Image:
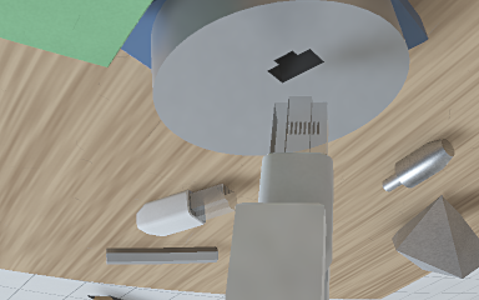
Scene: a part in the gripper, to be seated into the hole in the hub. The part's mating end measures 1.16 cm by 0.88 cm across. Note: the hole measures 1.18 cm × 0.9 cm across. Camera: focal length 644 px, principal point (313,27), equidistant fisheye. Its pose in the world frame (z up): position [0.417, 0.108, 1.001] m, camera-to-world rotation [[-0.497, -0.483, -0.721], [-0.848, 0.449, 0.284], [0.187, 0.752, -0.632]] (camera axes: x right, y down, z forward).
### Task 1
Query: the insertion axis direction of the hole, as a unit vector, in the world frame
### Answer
[0.00, 0.00, -1.00]
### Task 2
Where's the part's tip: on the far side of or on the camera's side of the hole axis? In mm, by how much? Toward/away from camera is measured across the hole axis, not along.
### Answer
0 mm
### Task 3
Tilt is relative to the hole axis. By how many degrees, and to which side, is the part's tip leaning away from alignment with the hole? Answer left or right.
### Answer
12 degrees, right
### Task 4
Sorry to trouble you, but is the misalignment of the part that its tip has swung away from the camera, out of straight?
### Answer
Yes
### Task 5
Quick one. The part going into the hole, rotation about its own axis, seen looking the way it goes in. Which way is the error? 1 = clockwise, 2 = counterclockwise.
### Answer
1
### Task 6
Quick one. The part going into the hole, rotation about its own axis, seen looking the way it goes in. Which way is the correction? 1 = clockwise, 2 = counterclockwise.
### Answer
2
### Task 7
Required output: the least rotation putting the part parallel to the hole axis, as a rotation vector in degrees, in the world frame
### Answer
[8, -12, 0]
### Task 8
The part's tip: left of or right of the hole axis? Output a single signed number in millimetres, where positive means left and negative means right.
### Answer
1
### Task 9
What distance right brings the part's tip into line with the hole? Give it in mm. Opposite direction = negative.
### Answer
1
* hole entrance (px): (295,66)
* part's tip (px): (302,111)
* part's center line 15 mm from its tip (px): (298,167)
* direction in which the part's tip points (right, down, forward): [0.04, -0.70, 0.72]
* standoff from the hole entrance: 13 mm
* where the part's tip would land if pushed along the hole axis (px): (292,66)
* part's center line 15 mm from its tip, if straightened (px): (314,170)
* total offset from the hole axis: 1 mm
